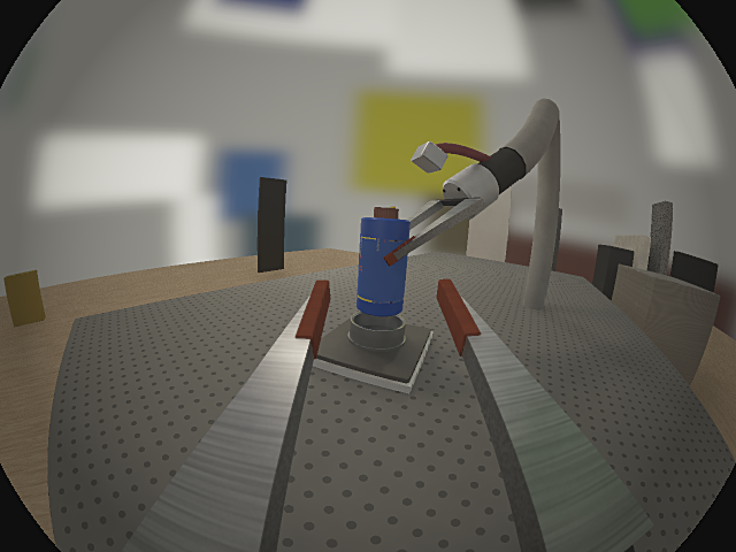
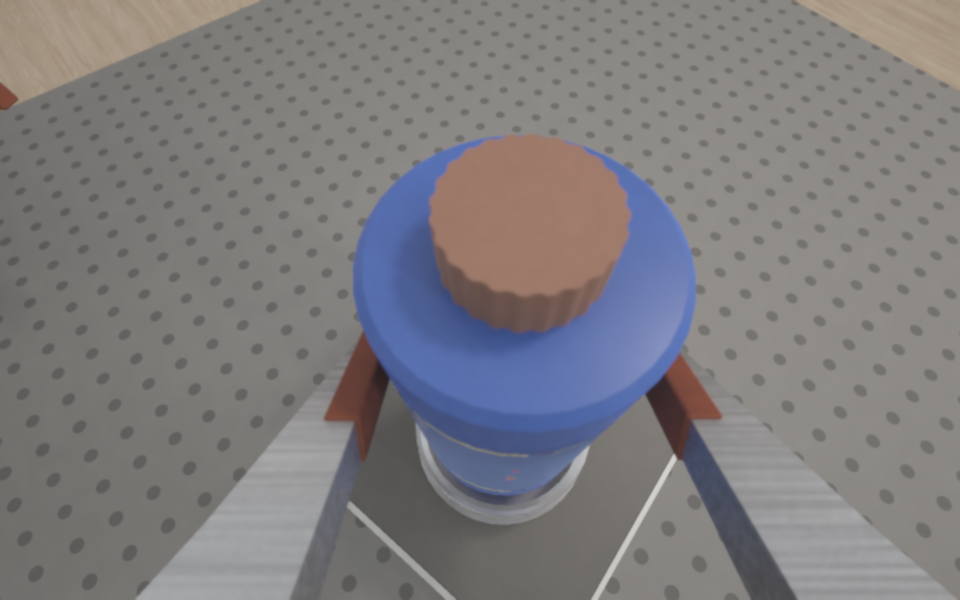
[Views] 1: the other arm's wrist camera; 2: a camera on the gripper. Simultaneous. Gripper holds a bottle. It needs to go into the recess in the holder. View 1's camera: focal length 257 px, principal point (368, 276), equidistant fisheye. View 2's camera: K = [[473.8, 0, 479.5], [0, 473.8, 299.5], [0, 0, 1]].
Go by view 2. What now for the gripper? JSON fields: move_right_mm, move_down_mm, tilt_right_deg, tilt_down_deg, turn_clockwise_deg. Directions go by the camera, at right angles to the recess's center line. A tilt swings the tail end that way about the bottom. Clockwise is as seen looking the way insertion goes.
{"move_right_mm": 0.4, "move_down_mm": -0.4, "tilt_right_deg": 0, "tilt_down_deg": 0, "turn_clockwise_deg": 0}
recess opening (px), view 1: (378, 319)
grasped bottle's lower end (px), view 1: (379, 308)
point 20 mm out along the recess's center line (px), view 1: (379, 304)
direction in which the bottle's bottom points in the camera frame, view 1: [-0.06, 0.97, 0.22]
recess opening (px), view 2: (503, 420)
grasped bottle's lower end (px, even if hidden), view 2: (503, 412)
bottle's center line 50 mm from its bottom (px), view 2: (508, 369)
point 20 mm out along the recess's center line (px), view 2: (504, 407)
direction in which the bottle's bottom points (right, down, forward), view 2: [0.01, 0.45, 0.89]
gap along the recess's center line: 14.0 mm
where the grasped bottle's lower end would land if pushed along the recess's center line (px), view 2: (501, 421)
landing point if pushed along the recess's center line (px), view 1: (378, 319)
